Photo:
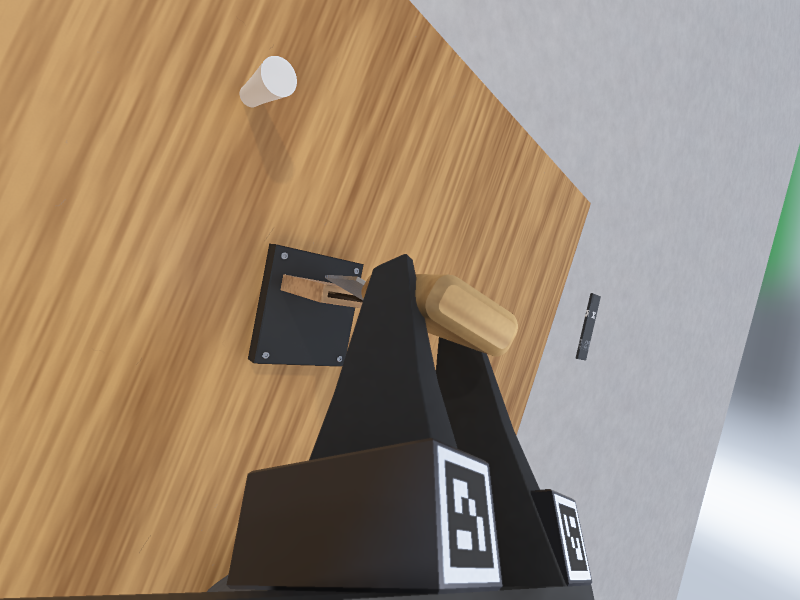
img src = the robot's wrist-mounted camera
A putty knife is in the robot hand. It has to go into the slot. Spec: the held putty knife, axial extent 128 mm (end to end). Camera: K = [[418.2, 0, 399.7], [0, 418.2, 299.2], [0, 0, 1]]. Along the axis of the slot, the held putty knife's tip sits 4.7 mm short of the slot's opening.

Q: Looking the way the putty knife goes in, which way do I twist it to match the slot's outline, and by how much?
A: Counterclockwise, 20°

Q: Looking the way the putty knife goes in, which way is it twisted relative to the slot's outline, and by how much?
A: Clockwise, 20°

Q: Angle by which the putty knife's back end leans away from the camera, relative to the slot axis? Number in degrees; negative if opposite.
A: -20

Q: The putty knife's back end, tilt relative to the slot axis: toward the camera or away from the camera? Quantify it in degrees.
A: toward, 20°

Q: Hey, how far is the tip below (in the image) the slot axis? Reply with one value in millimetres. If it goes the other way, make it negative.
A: -3.1

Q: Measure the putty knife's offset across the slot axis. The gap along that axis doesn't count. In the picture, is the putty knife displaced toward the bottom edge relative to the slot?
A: No

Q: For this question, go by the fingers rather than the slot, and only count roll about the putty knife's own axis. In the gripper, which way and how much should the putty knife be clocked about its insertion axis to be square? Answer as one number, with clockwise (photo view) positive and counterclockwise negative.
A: 3°

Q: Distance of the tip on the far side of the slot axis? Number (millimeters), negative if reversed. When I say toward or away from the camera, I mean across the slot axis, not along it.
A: -7.5

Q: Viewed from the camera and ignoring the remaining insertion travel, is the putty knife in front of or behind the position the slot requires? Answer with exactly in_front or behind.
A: in_front
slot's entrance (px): [352, 298]
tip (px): [347, 290]
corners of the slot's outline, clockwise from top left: [328, 291], [376, 299], [375, 304], [327, 297]
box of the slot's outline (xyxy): [327, 291, 376, 304]
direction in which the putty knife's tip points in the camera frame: [-0.33, -0.07, 0.94]
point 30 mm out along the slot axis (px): [387, 307]
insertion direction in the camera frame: [-0.62, -0.14, 0.77]
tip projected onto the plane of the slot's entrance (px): [342, 289]
